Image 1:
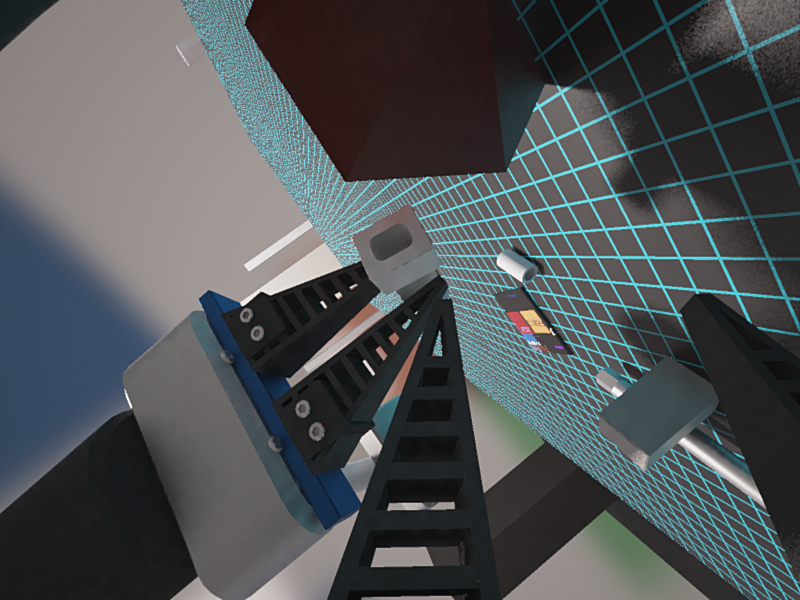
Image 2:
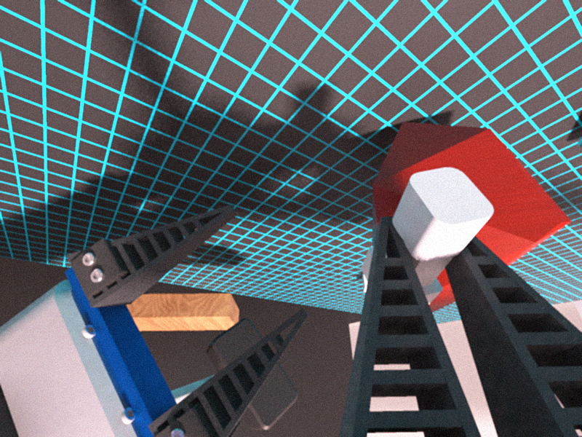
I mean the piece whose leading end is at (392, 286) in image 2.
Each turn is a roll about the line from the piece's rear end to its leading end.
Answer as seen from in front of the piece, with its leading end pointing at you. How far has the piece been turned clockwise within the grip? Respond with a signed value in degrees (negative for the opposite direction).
+13
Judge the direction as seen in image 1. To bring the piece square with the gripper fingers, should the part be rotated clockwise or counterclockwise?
Counterclockwise
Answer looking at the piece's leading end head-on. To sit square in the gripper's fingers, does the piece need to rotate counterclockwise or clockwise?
Counterclockwise
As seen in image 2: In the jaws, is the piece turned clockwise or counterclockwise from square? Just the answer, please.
Counterclockwise
